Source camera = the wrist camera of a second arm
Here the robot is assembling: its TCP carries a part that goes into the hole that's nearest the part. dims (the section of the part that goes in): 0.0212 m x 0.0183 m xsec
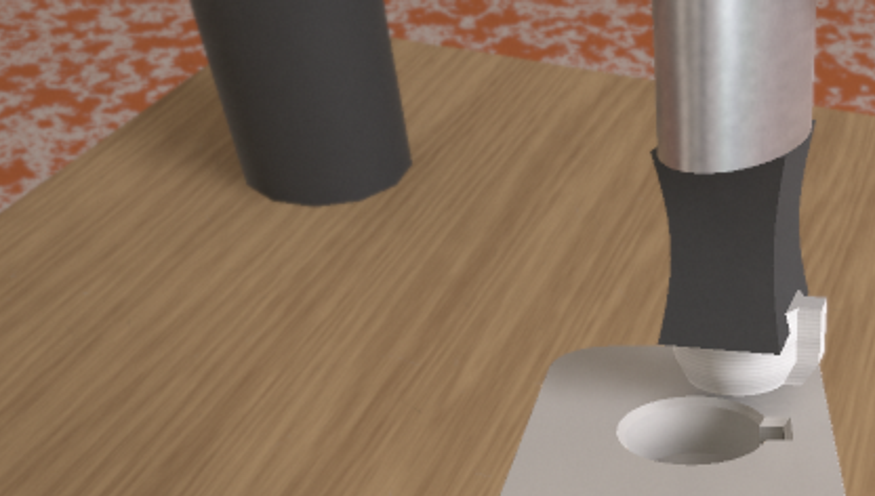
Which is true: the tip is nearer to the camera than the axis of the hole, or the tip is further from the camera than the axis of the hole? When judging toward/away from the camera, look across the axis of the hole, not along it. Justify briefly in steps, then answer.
Tip at [737, 374], hole at [693, 428]
Gap along the axis ≈ 2.3 mm
Pushed straight in, it lands at [737, 389]
Its miss has a component of 39.2 px further from the camera
Scale that way ≈ 3.06 px/mm
Offset = 39.2 / 3.06 = 12.8 mm
=> further
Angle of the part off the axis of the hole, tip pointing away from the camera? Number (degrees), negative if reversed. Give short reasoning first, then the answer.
If it were straight, the part would be seen about 67° from end-on
It's seen about 66° from end-on
Its tail end leans 67 - 66 = 1° nearer to the camera, so its tip points further from the camera
=> 1
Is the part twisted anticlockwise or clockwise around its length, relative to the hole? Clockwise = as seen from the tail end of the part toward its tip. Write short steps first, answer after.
Across its tip, its midline runs from [681, 369] to [795, 379]
Matched to the hole, that would run from [679, 374] to [795, 374]
So it's rolled about 13° clockwise
=> clockwise
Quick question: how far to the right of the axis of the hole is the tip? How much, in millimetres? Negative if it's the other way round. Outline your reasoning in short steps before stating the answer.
Tip at [737, 374], hole at [693, 428]
Gap along the axis ≈ 2.3 mm
Pushed straight in, it lands at [737, 389]
Its miss has a component of 44.1 px to the right
Scale that way ≈ 7.13 px/mm
Offset = 44.1 / 7.13 = 6.2 mm
=> 6.2
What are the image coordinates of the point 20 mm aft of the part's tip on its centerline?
[738, 237]
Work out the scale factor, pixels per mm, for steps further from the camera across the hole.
3.3
